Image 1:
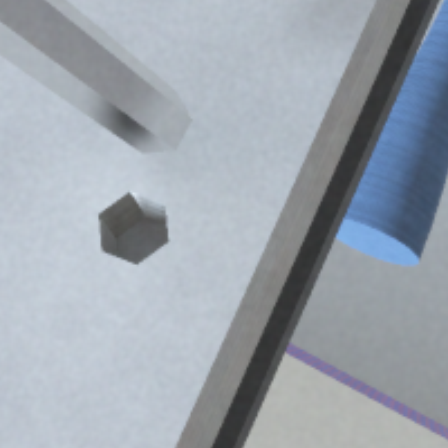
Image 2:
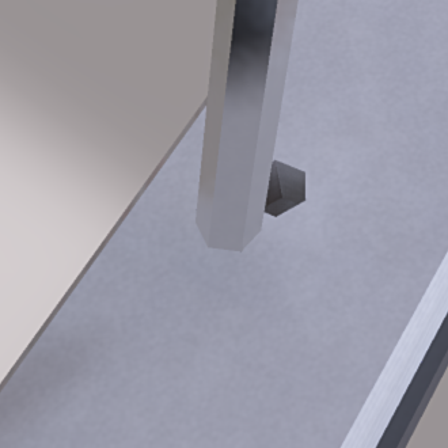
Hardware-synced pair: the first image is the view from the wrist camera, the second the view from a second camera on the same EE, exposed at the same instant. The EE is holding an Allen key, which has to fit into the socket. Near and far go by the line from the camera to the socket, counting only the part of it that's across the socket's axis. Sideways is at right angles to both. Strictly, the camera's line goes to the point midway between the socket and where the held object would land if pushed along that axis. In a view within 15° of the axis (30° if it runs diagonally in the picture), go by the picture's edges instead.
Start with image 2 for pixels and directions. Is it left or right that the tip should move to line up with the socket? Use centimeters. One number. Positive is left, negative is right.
-0.61

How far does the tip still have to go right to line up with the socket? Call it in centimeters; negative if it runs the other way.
0.61
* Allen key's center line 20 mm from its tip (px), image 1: (78, 61)
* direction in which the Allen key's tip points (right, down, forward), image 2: [-0.25, 0.61, 0.75]

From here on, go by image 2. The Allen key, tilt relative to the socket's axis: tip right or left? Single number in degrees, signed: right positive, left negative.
-11.5

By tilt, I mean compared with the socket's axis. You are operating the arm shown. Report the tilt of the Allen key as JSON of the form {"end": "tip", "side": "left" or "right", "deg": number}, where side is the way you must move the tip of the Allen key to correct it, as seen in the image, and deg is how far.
{"end": "tip", "side": "right", "deg": 11.5}
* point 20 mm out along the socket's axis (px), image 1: (89, 161)
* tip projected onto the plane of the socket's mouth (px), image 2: (234, 254)
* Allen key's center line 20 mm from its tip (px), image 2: (242, 117)

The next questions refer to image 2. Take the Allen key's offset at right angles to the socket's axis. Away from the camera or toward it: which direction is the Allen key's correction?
Away from the camera.

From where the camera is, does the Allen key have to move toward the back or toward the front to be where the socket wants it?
back
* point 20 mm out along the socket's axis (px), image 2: (256, 88)
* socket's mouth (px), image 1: (133, 227)
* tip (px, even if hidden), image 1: (160, 123)
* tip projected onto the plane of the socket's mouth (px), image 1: (171, 143)
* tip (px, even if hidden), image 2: (228, 228)

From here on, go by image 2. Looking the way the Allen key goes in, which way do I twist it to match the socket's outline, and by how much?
Clockwise, 23.2°

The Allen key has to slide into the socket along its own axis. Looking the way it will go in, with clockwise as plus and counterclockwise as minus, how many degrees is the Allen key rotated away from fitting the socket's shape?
-23.2°
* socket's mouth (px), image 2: (275, 188)

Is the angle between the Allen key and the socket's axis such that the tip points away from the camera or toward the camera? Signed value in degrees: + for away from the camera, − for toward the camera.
-1.1

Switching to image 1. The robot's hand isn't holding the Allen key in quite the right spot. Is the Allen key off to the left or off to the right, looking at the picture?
It's off to the right.
